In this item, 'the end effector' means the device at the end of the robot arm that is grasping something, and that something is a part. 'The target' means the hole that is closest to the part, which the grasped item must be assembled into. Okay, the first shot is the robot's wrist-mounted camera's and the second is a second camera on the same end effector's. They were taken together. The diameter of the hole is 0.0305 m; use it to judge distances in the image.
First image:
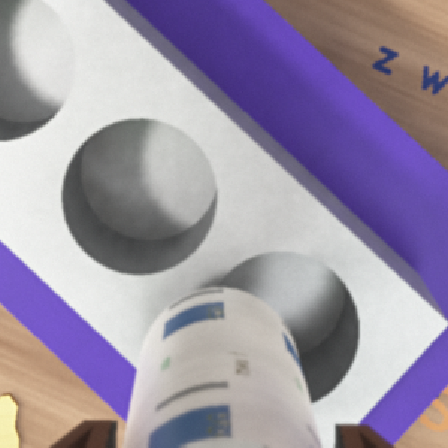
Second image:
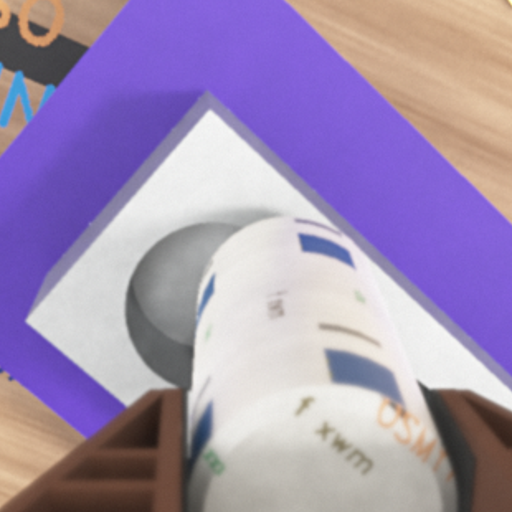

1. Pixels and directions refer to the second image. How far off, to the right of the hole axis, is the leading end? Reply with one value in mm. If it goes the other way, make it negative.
+12.1
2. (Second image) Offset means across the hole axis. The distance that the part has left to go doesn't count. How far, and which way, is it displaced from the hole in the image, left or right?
12.1 mm right
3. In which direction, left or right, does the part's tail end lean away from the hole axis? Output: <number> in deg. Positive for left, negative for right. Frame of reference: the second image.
+1
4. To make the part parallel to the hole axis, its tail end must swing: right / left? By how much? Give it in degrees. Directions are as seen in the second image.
right, 1°
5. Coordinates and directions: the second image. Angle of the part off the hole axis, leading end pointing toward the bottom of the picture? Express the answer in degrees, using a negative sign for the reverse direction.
-2
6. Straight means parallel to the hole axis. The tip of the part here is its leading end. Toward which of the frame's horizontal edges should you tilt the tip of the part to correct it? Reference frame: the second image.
Toward the bottom edge
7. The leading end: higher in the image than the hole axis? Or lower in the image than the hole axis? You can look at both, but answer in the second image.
higher
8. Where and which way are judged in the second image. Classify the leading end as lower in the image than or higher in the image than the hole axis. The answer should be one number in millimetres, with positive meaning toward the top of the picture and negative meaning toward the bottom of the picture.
+3.8
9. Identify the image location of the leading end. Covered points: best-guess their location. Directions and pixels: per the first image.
(218, 365)
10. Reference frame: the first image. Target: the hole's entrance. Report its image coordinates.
(281, 330)
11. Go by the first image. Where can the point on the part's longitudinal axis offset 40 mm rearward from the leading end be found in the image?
(221, 443)
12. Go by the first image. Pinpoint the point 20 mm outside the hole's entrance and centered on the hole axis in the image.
(286, 365)
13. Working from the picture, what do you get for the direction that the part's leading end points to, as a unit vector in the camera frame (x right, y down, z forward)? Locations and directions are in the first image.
[-0.02, 0.08, 1.00]
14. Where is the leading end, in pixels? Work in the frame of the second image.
(286, 302)
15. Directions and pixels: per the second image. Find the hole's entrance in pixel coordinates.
(212, 310)
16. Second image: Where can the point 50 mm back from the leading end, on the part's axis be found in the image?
(304, 412)
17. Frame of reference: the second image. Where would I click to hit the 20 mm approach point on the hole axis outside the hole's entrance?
(214, 342)
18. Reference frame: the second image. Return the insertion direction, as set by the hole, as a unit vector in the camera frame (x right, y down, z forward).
[0.00, -0.38, 0.93]
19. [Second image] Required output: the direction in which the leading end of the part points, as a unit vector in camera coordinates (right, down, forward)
[0.02, -0.41, 0.91]
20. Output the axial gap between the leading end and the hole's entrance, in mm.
9.3 mm
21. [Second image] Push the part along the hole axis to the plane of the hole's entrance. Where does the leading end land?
(283, 288)
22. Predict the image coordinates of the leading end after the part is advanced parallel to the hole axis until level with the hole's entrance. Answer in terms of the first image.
(219, 349)
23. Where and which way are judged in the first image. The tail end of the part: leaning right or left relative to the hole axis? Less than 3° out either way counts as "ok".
ok
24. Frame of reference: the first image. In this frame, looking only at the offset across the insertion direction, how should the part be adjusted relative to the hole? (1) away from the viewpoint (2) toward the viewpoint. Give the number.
2
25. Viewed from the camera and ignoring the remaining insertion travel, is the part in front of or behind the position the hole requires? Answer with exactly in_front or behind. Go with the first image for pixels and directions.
behind
